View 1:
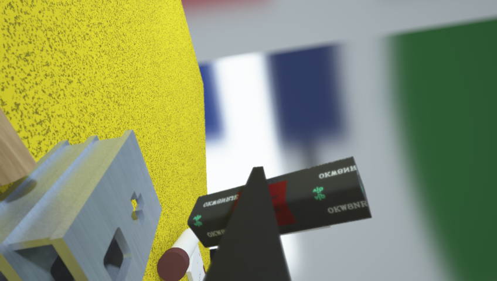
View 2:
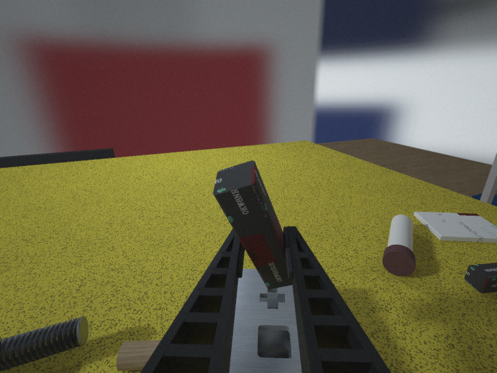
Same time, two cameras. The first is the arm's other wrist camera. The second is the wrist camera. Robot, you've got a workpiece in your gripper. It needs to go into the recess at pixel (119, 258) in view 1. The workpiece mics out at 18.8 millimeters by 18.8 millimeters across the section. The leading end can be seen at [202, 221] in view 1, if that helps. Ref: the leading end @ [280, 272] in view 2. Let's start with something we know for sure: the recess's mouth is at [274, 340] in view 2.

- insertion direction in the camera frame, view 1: [-0.99, 0.16, -0.01]
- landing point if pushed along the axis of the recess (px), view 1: [134, 232]
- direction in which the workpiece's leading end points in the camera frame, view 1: [-0.89, 0.29, 0.36]
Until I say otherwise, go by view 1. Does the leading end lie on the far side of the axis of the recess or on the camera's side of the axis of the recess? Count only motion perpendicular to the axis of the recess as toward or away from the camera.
far side
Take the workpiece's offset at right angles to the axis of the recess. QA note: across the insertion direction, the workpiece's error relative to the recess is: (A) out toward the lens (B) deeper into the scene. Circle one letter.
B
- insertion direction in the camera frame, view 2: [0.02, 0.93, 0.36]
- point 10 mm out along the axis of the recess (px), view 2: [274, 328]
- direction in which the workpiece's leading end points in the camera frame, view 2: [0.33, 0.76, 0.56]
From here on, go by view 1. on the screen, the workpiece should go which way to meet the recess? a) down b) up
a
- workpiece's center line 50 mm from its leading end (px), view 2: [254, 217]
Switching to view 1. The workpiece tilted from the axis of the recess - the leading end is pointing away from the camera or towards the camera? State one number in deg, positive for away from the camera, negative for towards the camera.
23
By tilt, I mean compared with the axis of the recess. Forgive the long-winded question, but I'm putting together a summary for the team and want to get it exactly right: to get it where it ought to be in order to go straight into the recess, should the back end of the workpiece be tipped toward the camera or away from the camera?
Away
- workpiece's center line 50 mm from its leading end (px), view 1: [298, 200]
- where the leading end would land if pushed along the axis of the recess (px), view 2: [279, 313]
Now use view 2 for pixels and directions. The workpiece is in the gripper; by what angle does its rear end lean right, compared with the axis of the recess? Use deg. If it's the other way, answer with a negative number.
-16
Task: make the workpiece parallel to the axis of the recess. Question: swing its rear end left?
no
